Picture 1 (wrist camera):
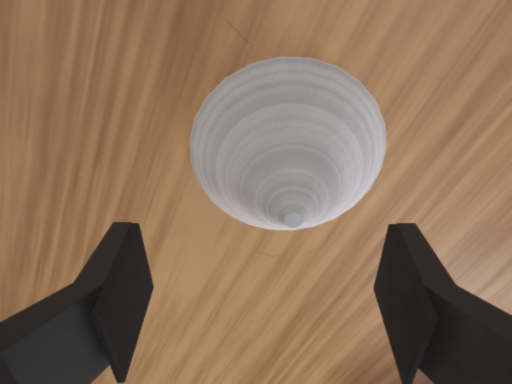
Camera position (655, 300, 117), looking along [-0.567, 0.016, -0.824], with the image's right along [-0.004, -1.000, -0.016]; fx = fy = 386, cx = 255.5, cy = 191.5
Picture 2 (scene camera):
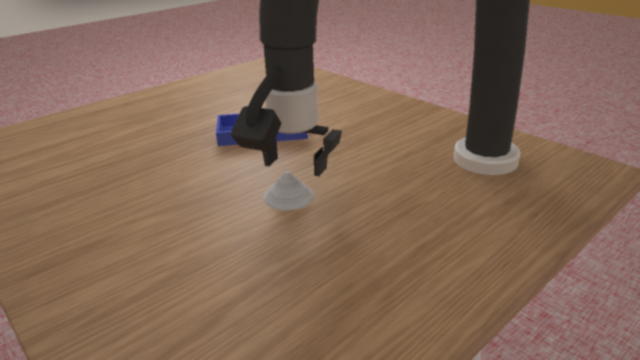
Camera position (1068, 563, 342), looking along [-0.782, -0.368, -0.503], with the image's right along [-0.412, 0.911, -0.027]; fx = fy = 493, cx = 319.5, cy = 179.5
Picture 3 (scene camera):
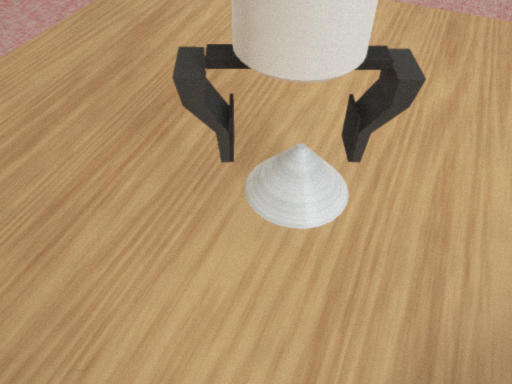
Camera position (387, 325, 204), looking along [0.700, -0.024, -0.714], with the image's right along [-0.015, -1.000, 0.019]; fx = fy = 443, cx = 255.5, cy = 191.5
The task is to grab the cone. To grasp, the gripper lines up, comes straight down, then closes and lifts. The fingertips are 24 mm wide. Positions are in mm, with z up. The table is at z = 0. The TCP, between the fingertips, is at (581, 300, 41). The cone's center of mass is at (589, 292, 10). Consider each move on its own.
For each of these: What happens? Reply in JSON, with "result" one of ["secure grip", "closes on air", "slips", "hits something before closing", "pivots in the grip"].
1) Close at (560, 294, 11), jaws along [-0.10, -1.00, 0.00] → {"result": "slips"}
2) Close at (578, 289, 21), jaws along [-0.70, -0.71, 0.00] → {"result": "slips"}
